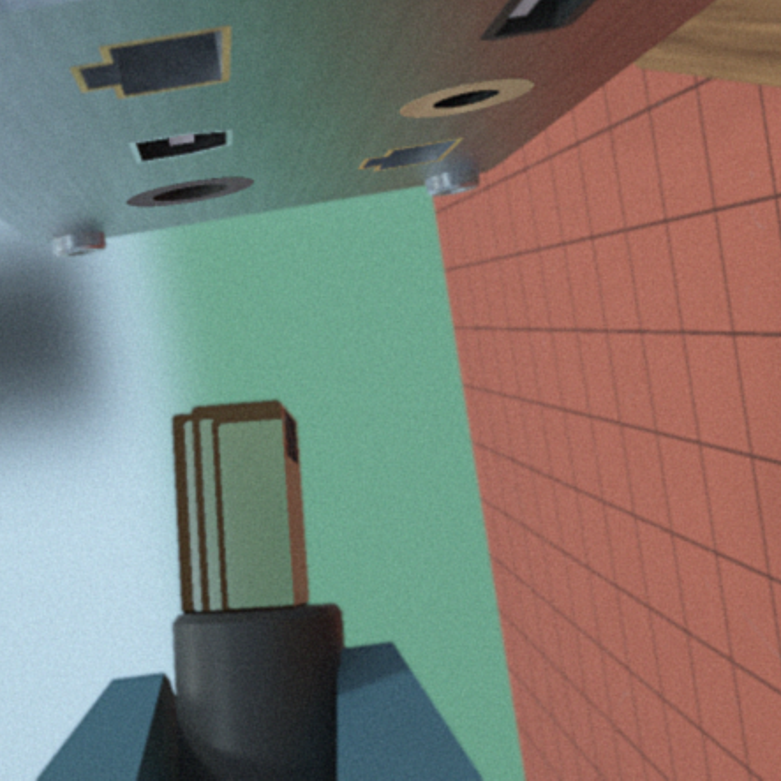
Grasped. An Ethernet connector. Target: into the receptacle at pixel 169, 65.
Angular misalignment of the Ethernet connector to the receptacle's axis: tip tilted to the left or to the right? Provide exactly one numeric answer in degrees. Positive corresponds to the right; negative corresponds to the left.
6
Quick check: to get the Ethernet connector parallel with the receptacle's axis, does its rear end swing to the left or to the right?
Right
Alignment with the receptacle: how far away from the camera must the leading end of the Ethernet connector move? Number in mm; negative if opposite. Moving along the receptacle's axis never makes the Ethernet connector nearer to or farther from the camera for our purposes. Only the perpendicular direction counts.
-14.3
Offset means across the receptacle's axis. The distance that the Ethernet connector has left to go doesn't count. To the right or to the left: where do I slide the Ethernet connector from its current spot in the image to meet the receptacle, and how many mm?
To the left, 1.3 mm
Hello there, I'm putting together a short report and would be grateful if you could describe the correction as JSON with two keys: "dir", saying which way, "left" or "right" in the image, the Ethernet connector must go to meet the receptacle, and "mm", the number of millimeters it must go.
{"dir": "left", "mm": 1.3}
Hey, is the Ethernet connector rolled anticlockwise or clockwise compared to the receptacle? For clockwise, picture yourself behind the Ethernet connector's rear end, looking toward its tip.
Anticlockwise
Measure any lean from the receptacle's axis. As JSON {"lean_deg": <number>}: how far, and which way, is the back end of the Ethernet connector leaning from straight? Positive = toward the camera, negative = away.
{"lean_deg": 10}
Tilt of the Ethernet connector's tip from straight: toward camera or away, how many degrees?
Away, 10°
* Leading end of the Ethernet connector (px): (247, 412)
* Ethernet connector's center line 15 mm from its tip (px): (259, 609)
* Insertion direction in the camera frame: [-0.17, -0.99, 0.00]
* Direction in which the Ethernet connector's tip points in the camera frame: [-0.06, -0.98, 0.18]
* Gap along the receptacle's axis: 23.8 mm
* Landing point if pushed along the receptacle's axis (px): (196, 111)
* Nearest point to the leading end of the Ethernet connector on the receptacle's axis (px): (229, 423)
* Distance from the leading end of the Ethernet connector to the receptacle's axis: 14.4 mm
